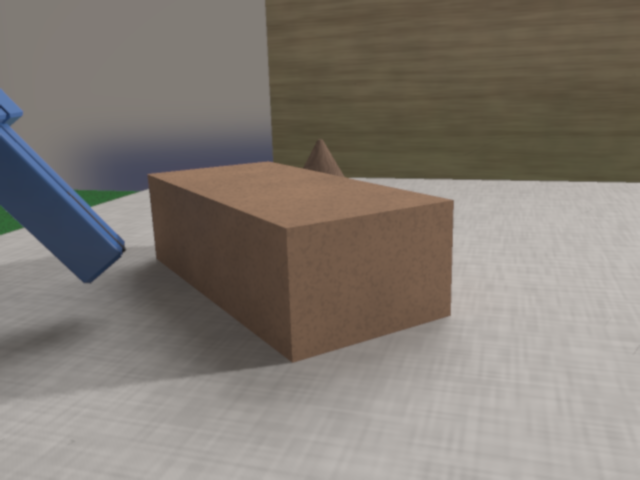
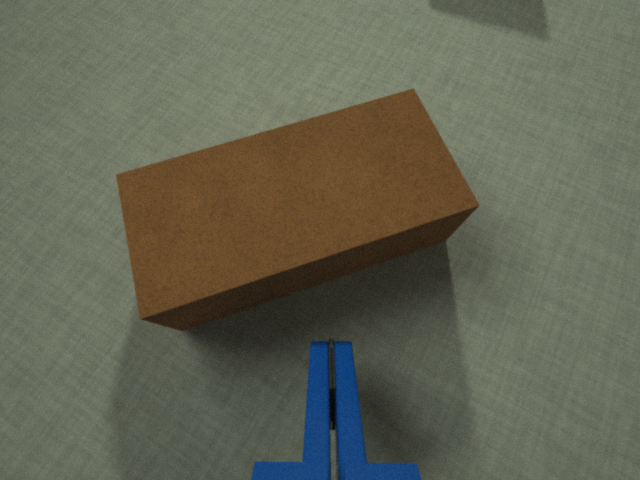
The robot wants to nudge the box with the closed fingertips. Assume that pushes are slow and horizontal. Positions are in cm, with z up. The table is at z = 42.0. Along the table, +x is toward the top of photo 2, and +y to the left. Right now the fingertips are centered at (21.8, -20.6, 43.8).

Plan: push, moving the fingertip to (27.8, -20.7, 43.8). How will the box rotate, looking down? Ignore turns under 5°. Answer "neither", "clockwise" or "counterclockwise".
counterclockwise

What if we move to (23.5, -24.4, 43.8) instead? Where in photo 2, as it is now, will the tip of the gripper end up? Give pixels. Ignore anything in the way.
(416, 314)

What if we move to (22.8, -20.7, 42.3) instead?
(330, 335)
